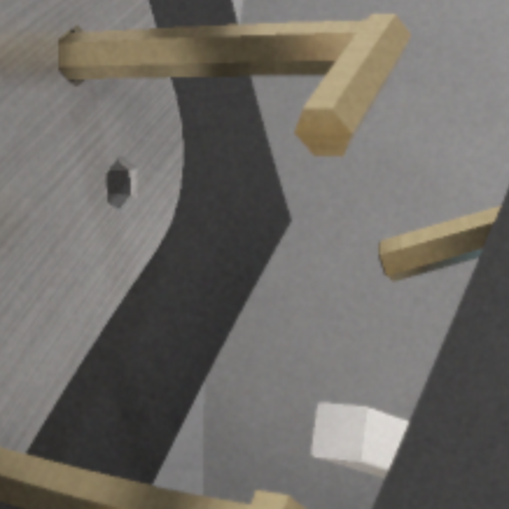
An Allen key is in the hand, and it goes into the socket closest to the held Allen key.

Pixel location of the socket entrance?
(122, 185)

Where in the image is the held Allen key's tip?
(384, 262)

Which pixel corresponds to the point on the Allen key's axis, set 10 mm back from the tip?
(454, 242)

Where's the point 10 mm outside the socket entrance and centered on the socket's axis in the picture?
(181, 187)

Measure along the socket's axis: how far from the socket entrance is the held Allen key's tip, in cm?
3.46 cm

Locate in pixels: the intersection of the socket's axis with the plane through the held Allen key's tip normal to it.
(352, 194)

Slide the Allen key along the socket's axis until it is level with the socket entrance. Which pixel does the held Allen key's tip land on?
(168, 248)

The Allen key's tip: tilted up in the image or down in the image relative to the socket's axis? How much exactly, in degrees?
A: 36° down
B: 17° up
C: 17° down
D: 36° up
C

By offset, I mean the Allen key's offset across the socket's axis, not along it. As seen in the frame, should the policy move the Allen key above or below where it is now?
Above

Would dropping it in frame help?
No

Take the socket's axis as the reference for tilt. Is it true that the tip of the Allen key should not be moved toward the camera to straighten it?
Yes

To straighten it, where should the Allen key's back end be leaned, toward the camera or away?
It should be leaned toward the camera.

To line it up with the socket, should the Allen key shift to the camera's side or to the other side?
the camera's side

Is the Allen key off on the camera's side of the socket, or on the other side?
the other side

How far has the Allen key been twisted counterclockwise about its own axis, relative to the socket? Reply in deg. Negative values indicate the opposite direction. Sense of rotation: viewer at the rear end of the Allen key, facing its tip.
+2

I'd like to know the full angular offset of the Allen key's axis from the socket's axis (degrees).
18°
